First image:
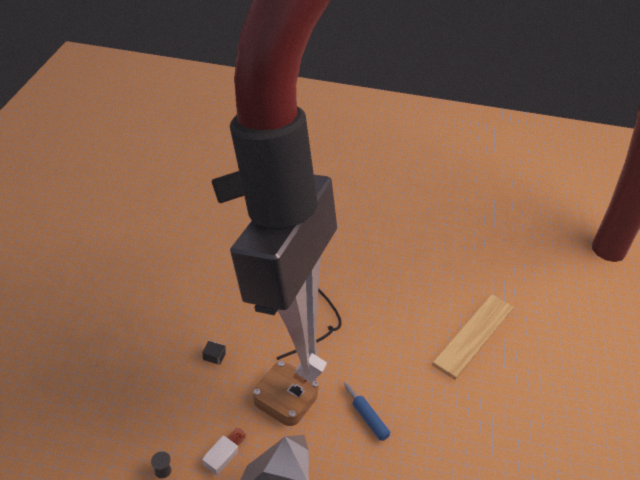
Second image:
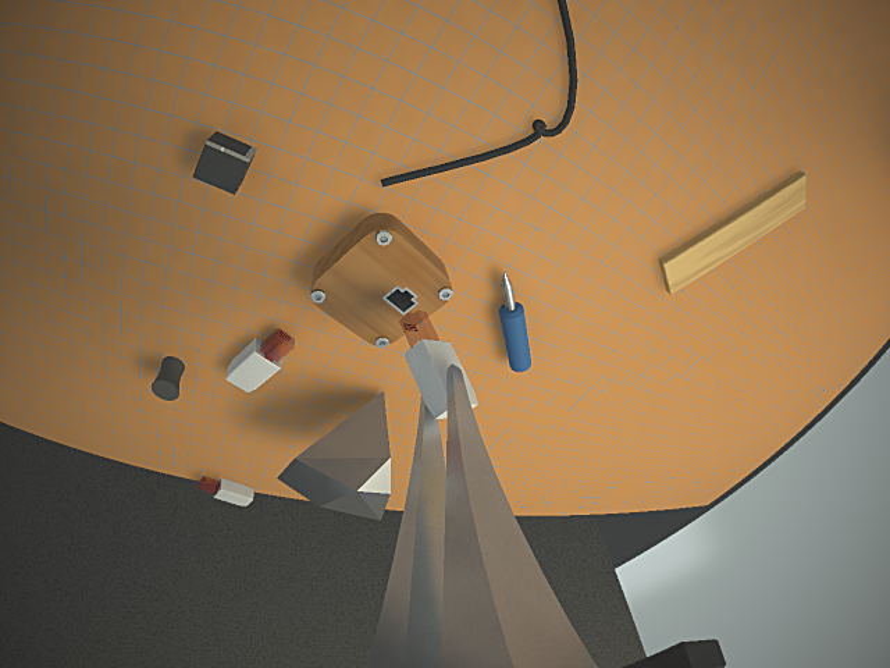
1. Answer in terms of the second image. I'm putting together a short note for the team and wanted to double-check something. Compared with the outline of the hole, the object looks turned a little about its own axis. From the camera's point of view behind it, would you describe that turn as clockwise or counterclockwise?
Counterclockwise
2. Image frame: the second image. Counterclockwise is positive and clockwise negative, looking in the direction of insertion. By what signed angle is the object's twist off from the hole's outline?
+11°
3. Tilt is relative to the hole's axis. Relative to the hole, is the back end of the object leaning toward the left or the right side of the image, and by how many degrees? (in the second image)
Toward the right side, 12 degrees
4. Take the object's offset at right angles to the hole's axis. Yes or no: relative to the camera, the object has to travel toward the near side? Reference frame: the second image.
No
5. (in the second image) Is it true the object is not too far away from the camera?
Yes
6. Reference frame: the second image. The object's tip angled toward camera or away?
toward
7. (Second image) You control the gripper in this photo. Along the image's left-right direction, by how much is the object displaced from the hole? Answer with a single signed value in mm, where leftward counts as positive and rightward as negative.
-4 mm
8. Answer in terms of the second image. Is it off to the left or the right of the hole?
right
